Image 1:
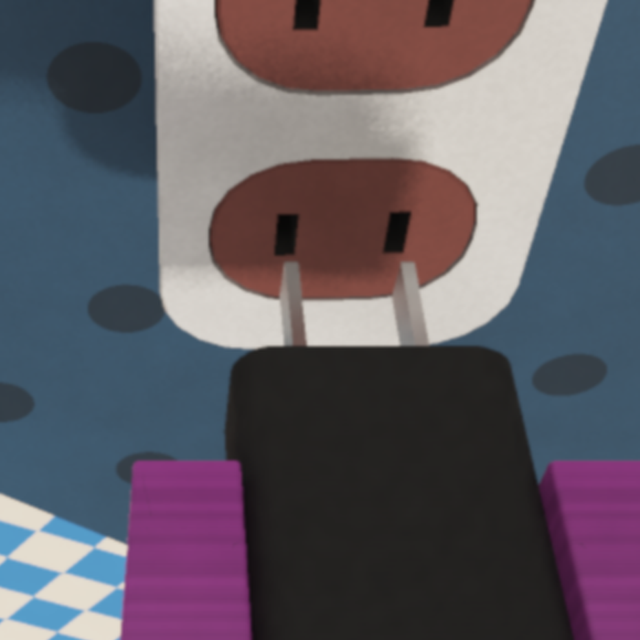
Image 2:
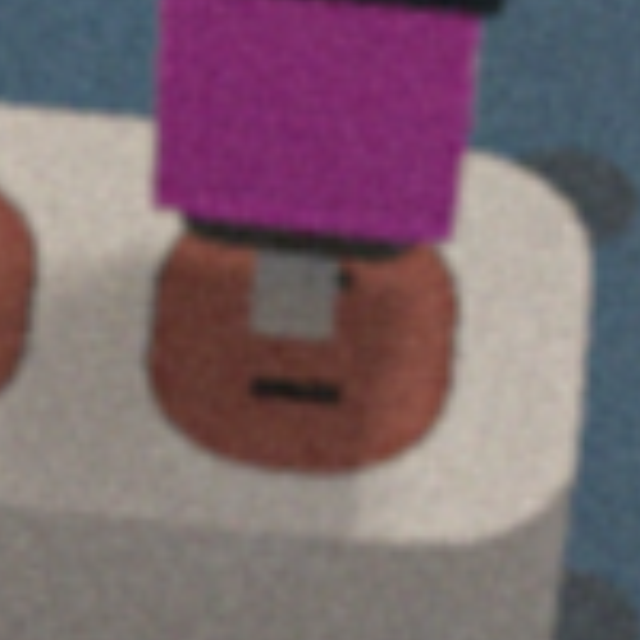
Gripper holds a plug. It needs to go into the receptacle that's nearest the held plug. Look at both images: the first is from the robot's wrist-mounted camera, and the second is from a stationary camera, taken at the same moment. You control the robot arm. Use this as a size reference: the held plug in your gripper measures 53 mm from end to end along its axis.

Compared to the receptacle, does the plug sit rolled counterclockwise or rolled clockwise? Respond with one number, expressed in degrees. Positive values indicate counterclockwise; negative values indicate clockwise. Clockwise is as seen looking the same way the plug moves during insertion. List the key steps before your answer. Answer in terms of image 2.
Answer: Across its leading end, its midline runs from [260, 270] to [339, 279]
Matched to the receptacle, that would run from [260, 270] to [339, 278]
So it's rolled about 2° clockwise
Answer: -2
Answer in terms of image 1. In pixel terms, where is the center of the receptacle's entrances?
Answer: [341, 234]
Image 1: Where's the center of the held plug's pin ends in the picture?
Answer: [345, 277]
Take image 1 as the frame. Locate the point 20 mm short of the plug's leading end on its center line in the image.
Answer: [366, 429]
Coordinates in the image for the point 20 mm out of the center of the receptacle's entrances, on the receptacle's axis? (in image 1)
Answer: [361, 376]
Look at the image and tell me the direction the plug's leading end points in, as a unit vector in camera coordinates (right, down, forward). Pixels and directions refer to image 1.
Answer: [0.00, -0.77, 0.64]
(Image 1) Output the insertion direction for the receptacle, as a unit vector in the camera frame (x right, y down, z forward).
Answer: [0.00, -0.77, 0.64]
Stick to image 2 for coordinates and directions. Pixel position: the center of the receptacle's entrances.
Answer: [302, 332]
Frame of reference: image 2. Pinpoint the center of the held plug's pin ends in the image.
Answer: [300, 274]
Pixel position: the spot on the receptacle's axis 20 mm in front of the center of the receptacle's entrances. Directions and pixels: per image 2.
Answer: [318, 157]
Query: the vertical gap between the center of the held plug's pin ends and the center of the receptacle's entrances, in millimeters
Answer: 7.0
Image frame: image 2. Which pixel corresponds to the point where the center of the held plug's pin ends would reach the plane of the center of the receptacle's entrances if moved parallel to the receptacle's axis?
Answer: [294, 335]
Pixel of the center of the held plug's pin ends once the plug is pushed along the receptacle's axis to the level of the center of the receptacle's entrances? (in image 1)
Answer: [338, 230]
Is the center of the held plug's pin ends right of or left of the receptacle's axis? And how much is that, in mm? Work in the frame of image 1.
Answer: 0.2 mm left
